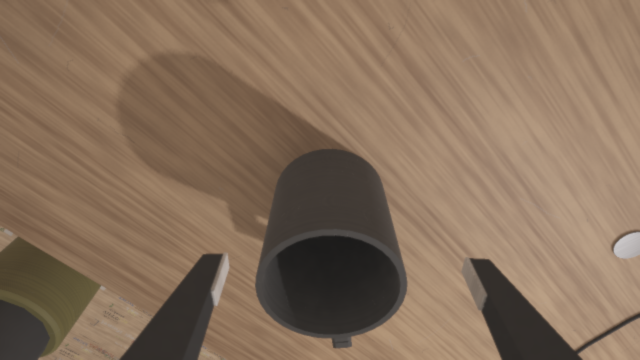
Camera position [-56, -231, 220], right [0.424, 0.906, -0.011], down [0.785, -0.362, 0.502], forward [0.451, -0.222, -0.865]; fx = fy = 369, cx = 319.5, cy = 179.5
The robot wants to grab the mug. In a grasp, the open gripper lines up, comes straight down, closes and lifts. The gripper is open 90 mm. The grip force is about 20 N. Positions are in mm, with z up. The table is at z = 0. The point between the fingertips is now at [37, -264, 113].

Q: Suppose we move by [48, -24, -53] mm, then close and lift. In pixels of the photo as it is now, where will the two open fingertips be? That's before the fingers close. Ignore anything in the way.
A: [258, 266] and [413, 269]

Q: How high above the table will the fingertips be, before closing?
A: 61 mm

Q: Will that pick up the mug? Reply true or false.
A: true
